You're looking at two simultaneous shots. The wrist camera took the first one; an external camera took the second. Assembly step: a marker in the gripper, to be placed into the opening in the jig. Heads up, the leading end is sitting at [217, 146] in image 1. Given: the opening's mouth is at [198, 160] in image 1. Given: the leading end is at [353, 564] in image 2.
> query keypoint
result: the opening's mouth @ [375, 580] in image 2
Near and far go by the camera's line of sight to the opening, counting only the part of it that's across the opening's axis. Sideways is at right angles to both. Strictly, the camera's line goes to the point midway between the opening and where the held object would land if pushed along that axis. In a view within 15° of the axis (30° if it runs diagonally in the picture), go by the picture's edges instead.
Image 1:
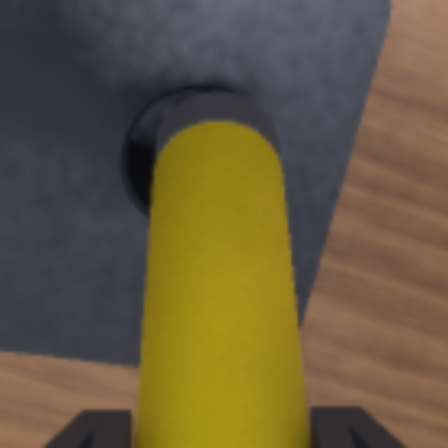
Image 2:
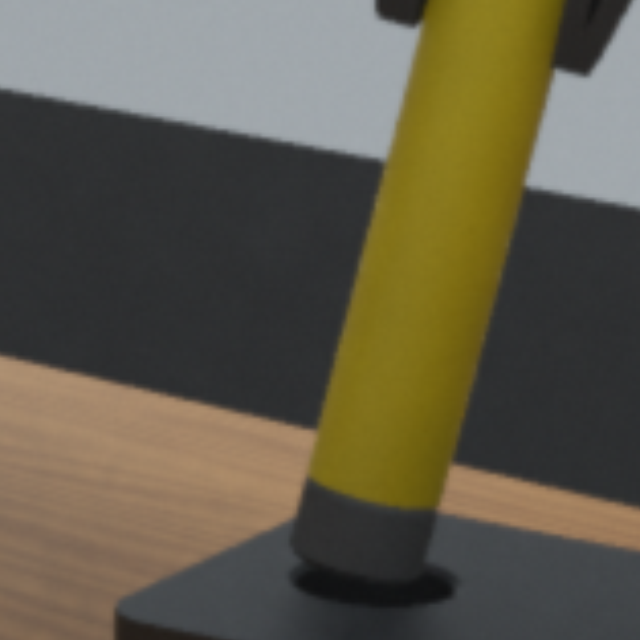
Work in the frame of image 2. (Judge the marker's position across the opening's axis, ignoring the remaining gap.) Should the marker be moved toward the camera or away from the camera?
away from the camera

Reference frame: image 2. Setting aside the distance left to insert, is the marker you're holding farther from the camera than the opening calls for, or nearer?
Nearer
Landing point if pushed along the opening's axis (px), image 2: [352, 584]

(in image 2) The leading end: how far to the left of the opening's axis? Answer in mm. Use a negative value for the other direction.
2.8

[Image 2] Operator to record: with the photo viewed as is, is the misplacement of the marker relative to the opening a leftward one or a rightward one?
Leftward
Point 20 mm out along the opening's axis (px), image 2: [386, 427]

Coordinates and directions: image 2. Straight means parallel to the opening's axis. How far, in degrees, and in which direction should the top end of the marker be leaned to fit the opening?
10° to the left

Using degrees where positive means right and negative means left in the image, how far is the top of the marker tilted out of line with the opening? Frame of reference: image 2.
10°
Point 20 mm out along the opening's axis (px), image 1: [223, 218]
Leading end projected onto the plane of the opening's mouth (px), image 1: [214, 139]
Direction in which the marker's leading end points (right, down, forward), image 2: [-0.27, 0.95, 0.15]
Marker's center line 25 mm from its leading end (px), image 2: [403, 374]

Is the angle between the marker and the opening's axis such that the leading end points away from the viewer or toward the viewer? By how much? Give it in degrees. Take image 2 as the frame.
3° toward

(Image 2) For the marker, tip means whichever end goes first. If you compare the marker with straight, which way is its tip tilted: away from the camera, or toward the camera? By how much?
Toward the camera, 3 degrees
